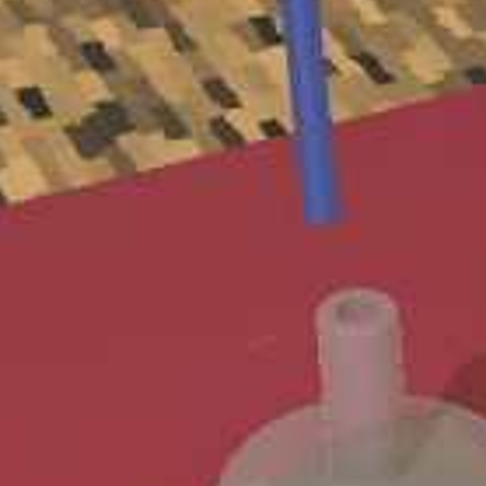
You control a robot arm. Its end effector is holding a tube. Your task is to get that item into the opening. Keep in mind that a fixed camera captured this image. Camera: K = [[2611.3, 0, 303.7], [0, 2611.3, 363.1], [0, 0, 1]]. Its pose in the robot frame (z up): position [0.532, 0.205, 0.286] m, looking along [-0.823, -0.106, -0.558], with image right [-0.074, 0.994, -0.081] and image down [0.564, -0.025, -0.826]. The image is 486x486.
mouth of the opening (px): (357, 309)
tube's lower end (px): (322, 219)
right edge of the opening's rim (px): (379, 307)
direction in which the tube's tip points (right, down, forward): [0.10, 0.96, 0.24]
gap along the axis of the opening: 2.26 cm
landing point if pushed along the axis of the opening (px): (332, 340)
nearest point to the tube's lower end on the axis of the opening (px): (347, 189)
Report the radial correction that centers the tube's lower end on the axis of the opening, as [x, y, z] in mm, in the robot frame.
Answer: [-8.9, 3.4, 0.0]
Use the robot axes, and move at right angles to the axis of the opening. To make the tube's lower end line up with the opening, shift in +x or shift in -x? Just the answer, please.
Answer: -x
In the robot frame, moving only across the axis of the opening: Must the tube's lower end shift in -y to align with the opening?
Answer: no
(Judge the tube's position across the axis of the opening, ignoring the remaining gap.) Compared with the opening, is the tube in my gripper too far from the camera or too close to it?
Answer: It's too close to the camera.
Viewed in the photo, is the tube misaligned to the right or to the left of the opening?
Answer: Left
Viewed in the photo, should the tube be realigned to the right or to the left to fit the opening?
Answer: Right
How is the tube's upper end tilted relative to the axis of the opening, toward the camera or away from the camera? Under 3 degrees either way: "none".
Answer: away
